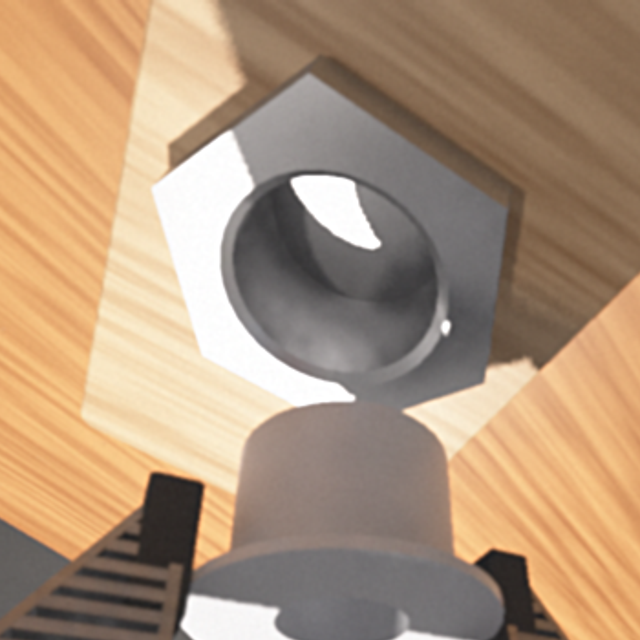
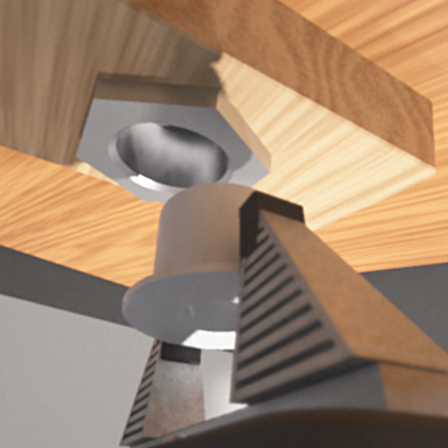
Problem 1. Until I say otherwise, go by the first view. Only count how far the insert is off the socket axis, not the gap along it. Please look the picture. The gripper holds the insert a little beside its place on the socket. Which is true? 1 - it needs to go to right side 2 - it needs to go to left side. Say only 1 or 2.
2

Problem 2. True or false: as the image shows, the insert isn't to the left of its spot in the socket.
True

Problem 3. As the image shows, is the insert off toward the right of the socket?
Yes

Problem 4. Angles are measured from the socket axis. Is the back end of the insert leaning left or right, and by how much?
Right, 13°

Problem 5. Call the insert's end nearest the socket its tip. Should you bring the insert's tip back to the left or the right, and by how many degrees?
The right, 13°

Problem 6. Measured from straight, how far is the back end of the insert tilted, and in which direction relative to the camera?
2°, away from the camera

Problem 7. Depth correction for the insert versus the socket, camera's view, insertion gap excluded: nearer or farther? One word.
nearer

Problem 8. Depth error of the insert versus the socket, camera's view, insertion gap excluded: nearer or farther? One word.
farther

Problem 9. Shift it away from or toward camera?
Toward
